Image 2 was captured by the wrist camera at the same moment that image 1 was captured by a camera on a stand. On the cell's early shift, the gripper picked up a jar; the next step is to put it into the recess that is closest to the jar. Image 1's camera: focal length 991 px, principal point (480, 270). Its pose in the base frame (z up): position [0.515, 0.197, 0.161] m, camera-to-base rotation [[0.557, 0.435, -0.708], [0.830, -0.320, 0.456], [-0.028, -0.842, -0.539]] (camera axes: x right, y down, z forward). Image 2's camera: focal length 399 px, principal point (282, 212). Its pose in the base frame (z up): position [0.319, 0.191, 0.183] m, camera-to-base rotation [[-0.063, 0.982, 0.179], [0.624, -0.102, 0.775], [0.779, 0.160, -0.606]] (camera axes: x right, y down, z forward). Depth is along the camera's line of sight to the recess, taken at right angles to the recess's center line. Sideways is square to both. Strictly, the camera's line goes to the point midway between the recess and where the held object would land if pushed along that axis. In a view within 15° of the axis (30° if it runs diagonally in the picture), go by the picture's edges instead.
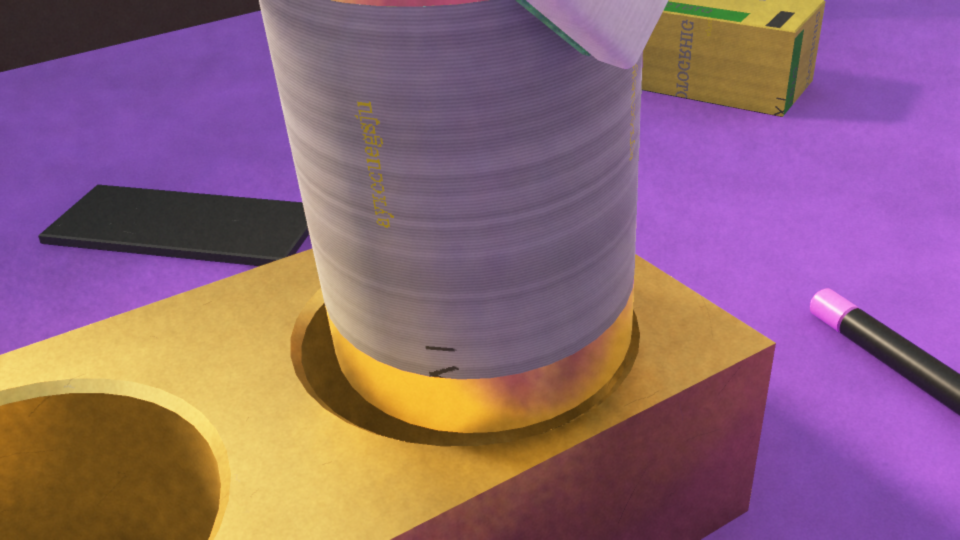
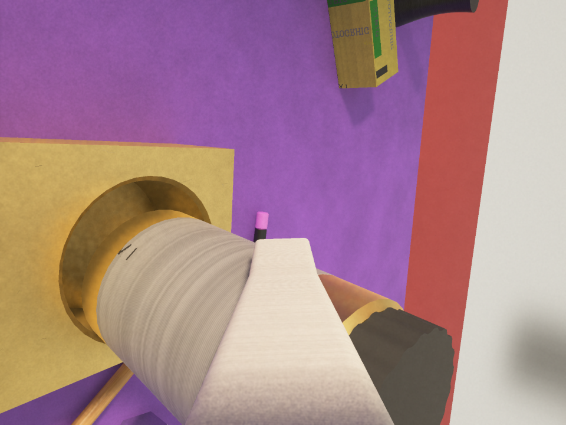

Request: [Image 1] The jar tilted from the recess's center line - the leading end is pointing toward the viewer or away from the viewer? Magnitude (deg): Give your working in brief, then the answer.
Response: Leading end at (483, 329)
50 mm back along its center line: (463, 110)
If it were straight, that would be at (475, 96)
The difference has a component of 11.5 px toward the viewer
At about 2.31 px/mm, that's 11.5 / 2.31 = 5.0 mm
Its rear end leans asin(5.0 / 50) = 6° that way, so its leading end points away from the viewer
Answer: 6 degrees away
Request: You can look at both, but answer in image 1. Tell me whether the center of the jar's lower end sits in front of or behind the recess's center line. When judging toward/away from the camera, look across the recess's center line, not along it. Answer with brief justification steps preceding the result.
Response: Image 1: leading end at (483, 329), recess at (464, 327)
Image 2: leading end at (153, 277), recess at (148, 261)
Let g be the gap along the axis, d the offset away from image 1's camera, and s the offset to the right in image 1
s ≈ 3.7 mm
In image 1 it looks -0.6 mm out along the axis: 0.81 g + 0.59 d - 0.01 s = -0.6
In image 2 it looks 5.4 mm across the axis (down is positive): -1.0 d + 0.04 s = 5.4
Solving: g = 3.1 mm, d = -5.3 mm
Answer: in front
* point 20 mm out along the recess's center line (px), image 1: (461, 244)
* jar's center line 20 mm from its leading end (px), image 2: (179, 294)
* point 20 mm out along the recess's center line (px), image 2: (178, 273)
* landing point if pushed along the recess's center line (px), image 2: (149, 275)
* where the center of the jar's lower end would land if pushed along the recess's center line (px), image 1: (483, 341)
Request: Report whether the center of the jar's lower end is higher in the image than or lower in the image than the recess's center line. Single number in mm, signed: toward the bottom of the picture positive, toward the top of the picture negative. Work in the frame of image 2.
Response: 5.3
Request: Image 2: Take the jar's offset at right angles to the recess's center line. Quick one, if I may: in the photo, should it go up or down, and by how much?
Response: Up, 5.3 mm
